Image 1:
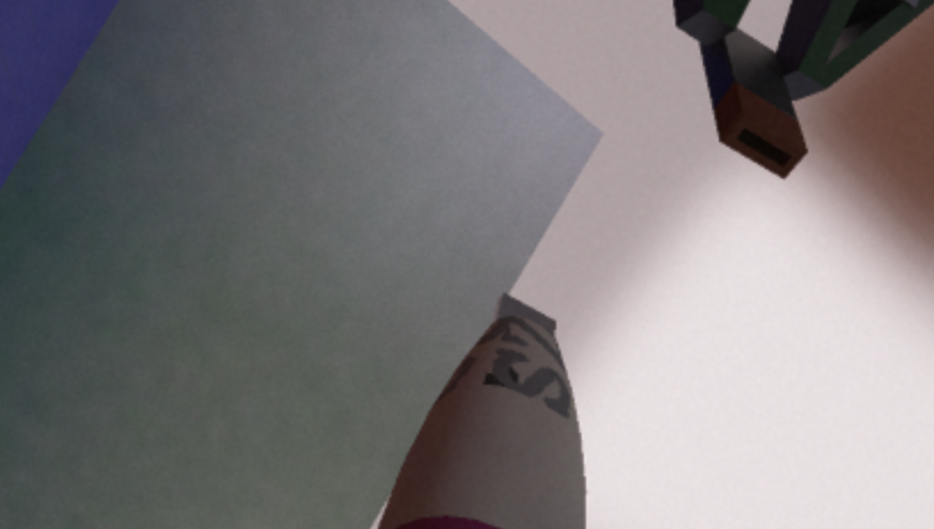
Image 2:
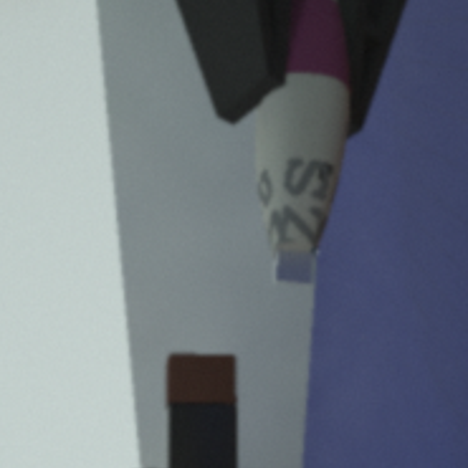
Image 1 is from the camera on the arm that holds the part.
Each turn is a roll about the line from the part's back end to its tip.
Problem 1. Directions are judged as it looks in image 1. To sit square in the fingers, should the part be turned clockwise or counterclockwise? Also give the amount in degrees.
counterclockwise, 32°
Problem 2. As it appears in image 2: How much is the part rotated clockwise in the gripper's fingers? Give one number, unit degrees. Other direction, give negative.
-32
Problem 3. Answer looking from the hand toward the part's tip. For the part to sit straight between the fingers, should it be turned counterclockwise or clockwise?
counterclockwise
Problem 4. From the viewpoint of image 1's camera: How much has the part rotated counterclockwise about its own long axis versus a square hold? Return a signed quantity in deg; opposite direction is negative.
-32
